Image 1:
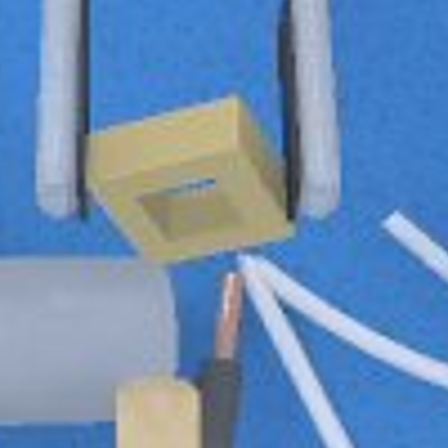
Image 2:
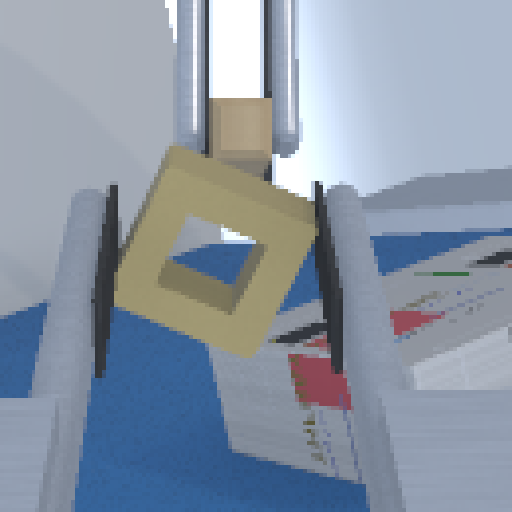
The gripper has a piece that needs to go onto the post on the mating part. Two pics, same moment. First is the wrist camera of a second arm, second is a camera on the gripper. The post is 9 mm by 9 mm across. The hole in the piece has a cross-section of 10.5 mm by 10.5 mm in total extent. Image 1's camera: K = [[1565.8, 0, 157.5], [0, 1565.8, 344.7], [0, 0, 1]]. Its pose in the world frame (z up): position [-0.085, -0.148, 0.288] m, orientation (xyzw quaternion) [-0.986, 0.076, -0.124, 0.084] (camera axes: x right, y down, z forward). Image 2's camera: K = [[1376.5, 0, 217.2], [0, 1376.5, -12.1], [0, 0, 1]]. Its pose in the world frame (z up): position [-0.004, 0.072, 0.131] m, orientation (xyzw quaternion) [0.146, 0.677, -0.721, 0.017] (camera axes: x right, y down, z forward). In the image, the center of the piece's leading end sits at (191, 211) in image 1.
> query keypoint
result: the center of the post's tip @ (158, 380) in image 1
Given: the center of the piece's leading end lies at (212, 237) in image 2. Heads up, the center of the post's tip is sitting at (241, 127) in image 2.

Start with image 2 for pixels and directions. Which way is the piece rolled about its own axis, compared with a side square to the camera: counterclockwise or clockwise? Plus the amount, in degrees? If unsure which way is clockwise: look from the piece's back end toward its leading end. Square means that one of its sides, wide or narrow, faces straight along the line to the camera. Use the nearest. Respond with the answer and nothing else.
21° clockwise
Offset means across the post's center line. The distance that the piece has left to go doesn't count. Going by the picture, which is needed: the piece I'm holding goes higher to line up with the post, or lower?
higher
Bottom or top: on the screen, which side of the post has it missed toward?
bottom
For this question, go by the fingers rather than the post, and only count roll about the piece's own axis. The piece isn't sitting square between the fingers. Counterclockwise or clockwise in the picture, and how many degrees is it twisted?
Clockwise, 25°
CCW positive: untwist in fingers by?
+25°
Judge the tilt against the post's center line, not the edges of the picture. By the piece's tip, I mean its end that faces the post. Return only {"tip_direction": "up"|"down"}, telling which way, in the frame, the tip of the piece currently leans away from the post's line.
{"tip_direction": "up"}
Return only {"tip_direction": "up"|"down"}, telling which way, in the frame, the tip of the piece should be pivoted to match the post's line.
{"tip_direction": "down"}
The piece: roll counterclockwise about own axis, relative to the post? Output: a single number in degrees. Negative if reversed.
-24
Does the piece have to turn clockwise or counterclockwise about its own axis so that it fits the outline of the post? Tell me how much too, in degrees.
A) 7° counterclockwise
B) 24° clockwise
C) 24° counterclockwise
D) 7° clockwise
C
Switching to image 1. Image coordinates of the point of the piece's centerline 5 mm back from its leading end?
(192, 178)
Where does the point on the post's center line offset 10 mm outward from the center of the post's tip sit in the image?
(158, 291)
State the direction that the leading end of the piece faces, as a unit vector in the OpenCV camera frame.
[-0.03, 0.86, -0.50]
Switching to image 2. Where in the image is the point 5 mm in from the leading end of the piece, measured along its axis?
(211, 255)
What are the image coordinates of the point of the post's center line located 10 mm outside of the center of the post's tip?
(242, 121)
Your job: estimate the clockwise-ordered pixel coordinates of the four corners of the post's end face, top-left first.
(220, 106), (262, 106), (262, 149), (220, 149)
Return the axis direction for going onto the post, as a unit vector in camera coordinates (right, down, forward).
[0.00, 0.19, 0.98]
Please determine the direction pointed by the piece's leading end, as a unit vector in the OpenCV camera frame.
[0.02, -0.29, 0.96]
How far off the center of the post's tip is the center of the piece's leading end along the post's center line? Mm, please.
21.1 mm
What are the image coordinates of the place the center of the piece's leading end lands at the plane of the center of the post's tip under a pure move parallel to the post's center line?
(212, 239)
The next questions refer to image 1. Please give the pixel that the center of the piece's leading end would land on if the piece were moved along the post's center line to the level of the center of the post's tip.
(191, 382)
